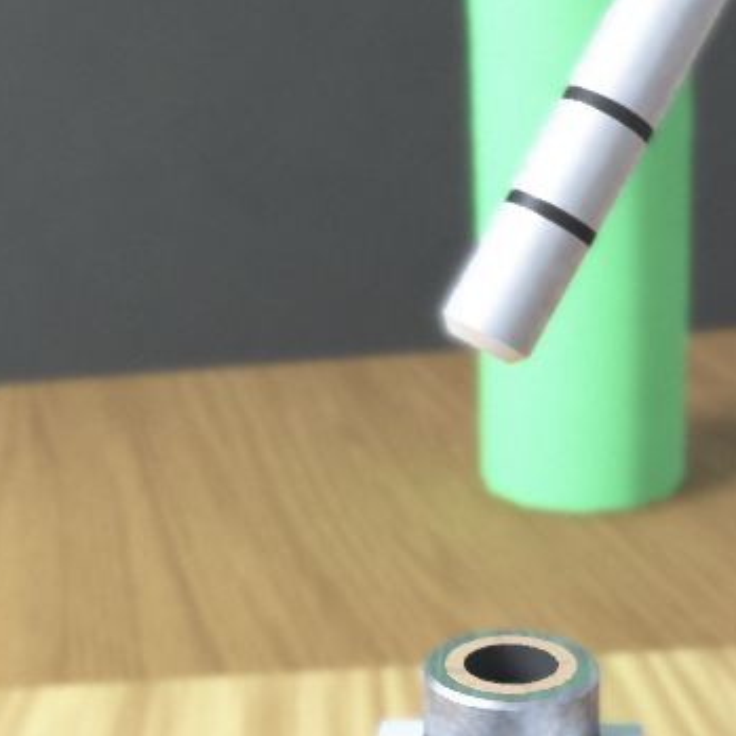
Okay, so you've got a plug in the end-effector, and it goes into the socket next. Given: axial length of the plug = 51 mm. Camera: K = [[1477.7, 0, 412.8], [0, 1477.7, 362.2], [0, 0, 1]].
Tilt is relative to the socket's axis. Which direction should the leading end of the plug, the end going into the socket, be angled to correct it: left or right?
right
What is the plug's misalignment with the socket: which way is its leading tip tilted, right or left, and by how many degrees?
Left, 29 degrees
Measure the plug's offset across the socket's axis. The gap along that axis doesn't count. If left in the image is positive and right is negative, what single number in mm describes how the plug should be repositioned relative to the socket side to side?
-2.1 mm
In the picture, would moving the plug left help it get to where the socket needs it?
No
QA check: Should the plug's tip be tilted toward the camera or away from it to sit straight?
The tip should be tilted 15° away from the camera.
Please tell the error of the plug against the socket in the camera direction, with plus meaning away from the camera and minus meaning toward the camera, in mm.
-1.5 mm
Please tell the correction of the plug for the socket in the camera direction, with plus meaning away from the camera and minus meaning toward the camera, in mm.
+1.5 mm
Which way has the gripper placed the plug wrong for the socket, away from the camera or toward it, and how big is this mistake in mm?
Toward the camera, 1.5 mm.
